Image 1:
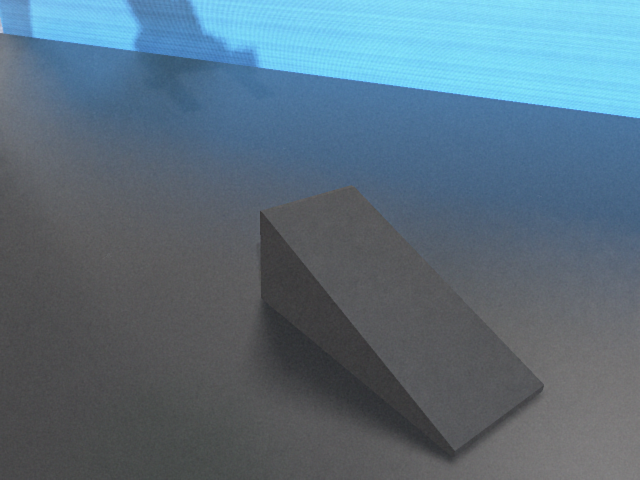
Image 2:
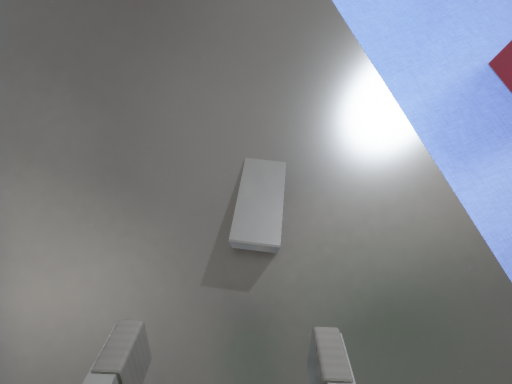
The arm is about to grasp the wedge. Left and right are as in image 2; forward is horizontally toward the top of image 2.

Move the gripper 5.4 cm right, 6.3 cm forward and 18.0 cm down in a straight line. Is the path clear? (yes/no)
no
